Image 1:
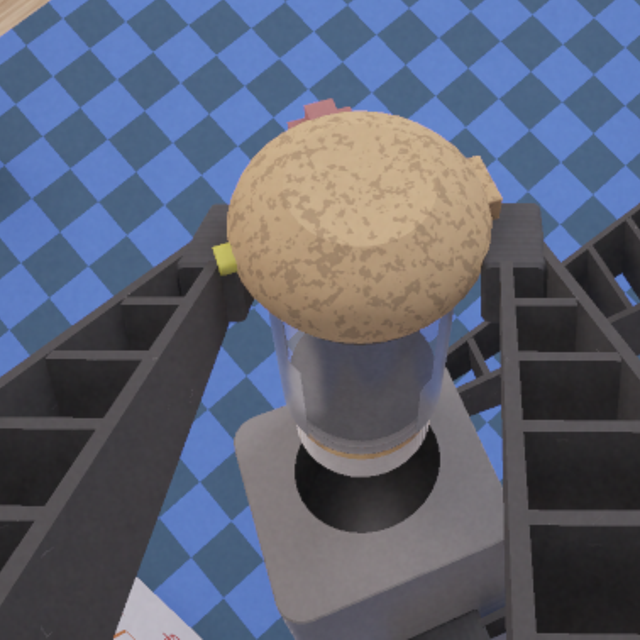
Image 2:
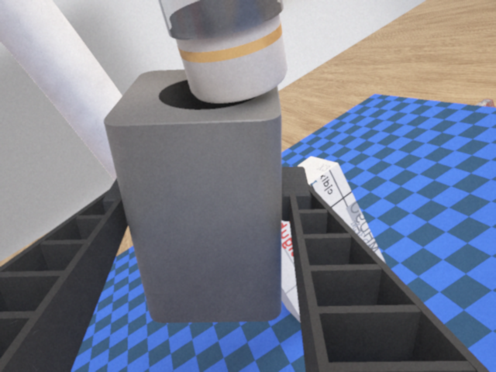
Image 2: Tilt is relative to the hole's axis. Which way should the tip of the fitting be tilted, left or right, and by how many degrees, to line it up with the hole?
Left, 9 degrees
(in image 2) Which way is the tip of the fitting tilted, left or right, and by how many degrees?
Right, 9 degrees
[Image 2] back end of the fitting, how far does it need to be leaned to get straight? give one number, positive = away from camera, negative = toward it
+4°
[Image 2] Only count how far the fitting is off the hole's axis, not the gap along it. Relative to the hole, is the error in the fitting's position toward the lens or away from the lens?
Toward the lens
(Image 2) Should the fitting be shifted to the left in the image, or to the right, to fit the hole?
It should be shifted to the left.
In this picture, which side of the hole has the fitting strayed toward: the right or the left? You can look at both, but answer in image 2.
It has strayed toward the right.
